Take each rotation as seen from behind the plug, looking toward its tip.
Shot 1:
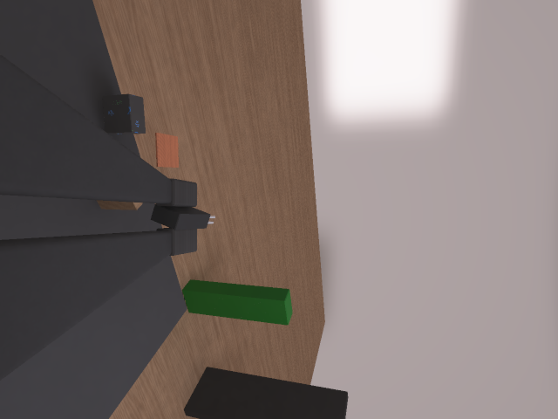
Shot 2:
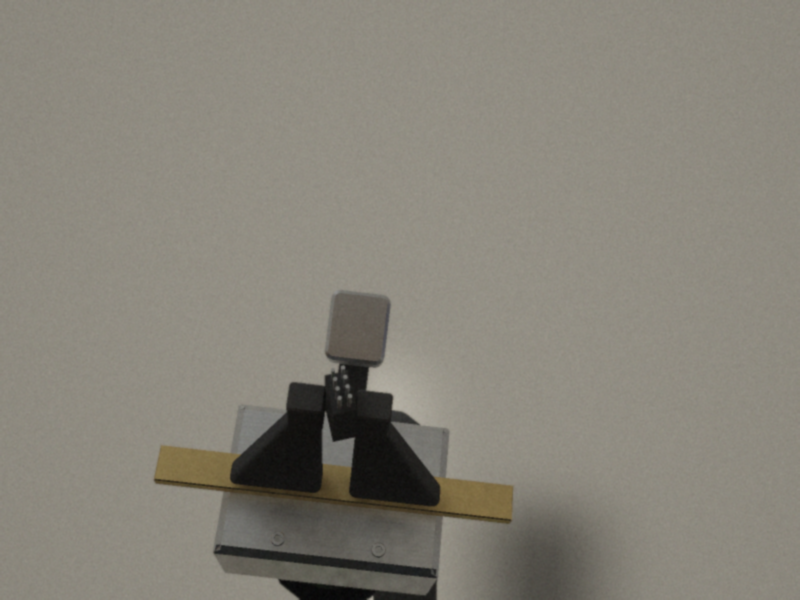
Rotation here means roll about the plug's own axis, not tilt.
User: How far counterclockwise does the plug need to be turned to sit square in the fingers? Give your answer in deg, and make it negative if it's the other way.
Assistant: +19

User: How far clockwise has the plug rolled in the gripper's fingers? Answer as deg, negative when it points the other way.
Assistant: +19
